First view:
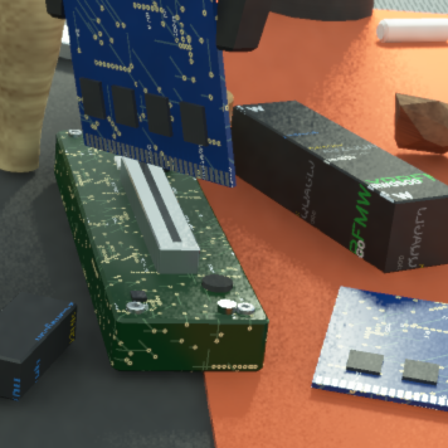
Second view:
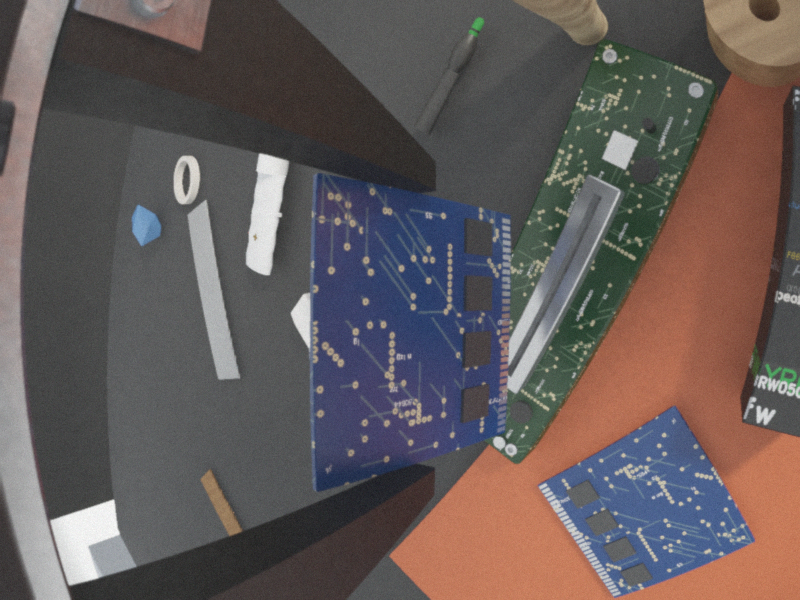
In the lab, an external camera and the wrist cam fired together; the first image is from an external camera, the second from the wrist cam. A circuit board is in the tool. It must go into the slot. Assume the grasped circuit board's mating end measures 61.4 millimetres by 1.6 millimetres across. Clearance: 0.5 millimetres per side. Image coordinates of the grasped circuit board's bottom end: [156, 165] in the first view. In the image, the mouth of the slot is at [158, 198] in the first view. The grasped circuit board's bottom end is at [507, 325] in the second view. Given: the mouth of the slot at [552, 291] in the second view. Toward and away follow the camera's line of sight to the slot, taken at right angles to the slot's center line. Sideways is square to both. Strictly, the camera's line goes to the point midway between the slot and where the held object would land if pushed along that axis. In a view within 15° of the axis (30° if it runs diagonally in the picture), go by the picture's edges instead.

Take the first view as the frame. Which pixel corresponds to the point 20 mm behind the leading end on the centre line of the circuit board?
[147, 92]
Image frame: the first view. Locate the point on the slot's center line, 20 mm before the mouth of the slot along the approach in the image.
[164, 128]
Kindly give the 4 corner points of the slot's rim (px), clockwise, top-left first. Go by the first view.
[137, 159], [145, 159], [182, 242], [172, 242]
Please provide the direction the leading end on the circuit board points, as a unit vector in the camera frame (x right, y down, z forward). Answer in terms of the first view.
[0.12, 0.89, 0.45]
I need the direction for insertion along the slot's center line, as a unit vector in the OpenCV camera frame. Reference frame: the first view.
[-0.08, 0.89, 0.46]
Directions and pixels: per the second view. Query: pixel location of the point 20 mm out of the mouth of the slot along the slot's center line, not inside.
[525, 301]
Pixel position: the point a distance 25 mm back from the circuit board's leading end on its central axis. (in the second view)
[447, 329]
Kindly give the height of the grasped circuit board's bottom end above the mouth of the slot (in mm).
14
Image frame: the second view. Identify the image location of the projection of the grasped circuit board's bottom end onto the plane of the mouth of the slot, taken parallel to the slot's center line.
[526, 317]
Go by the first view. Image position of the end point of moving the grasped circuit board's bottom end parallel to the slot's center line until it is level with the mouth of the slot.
[152, 213]
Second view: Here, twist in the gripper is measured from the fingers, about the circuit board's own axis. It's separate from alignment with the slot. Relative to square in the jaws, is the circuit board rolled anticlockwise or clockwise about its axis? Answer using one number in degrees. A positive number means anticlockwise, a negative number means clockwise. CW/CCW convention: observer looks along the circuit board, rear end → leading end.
-1
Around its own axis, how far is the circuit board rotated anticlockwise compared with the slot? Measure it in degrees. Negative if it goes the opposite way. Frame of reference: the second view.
31
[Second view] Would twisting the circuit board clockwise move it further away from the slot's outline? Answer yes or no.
No
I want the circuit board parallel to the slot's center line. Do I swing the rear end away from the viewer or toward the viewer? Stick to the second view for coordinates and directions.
Toward
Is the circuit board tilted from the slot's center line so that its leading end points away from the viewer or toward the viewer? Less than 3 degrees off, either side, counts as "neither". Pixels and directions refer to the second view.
Toward
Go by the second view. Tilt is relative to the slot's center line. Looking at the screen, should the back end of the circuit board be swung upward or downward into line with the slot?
downward
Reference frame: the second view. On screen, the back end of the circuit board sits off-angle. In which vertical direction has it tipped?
Up
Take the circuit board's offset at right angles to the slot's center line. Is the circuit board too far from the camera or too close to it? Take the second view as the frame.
Too far from the camera, by 11 mm.
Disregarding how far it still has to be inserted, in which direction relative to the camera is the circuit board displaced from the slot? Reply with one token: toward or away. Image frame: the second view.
away
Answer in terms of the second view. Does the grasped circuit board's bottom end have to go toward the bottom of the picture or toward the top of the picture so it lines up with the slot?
Up
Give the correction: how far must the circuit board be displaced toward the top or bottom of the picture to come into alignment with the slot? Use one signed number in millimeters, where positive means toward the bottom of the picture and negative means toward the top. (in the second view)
-4 mm
